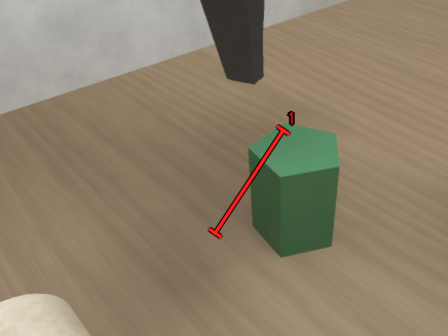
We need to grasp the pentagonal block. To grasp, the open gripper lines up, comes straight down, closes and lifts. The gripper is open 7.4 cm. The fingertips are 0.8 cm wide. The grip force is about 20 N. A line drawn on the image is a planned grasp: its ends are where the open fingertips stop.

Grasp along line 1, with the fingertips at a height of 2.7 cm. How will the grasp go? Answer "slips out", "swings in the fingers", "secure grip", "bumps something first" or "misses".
slips out
